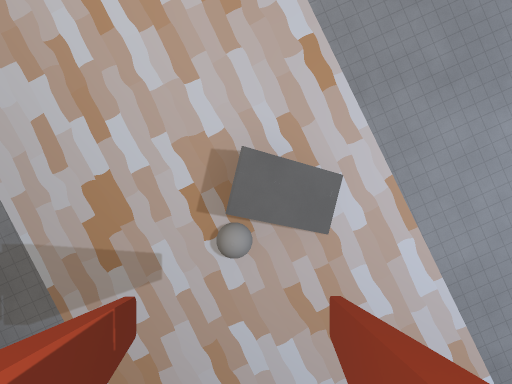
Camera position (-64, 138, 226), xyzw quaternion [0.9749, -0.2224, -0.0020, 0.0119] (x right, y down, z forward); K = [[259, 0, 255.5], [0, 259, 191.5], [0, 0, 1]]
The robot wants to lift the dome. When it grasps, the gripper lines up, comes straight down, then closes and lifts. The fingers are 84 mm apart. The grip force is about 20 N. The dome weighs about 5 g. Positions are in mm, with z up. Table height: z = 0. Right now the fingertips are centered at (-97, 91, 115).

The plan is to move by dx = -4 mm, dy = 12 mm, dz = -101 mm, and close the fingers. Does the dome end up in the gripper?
No.

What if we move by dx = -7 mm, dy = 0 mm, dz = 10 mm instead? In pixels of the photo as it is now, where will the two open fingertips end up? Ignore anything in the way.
(109, 336) and (320, 335)

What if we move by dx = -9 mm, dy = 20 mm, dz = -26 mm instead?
(127, 266) and (284, 265)
